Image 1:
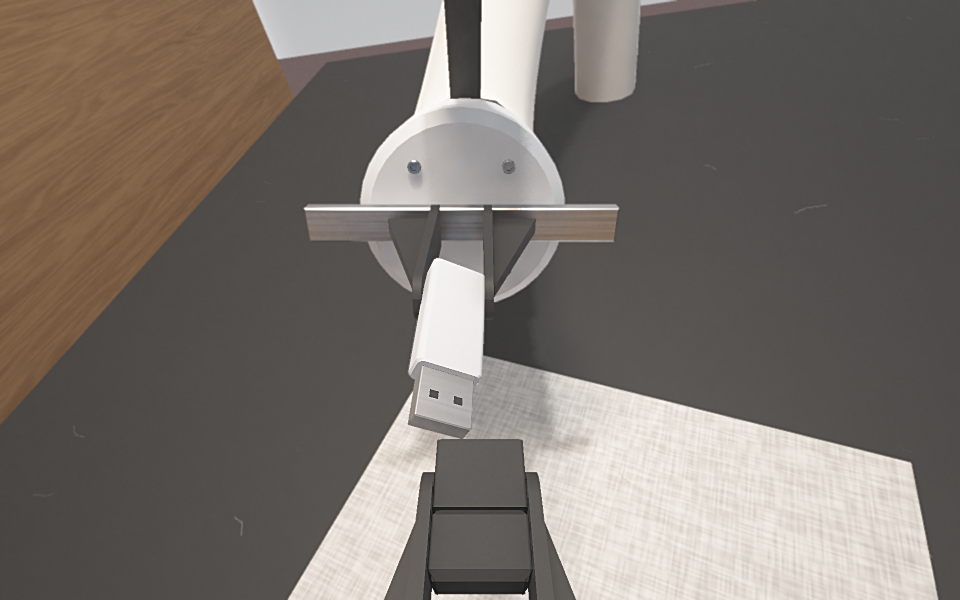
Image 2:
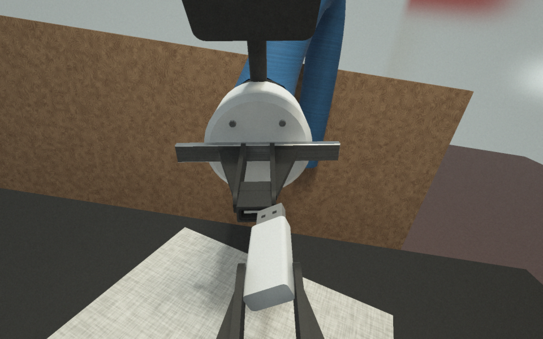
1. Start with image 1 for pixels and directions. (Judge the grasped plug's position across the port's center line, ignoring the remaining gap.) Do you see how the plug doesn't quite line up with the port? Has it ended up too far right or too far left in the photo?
It's ended up too far left.
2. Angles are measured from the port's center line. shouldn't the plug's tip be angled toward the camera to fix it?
yes
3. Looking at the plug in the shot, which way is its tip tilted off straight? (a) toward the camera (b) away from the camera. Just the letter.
b
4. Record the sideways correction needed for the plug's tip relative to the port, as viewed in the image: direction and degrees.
Right, 1.9°
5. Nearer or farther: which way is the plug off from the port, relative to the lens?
Nearer
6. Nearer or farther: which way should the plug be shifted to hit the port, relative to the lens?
Farther
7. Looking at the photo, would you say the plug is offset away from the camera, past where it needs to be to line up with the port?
No
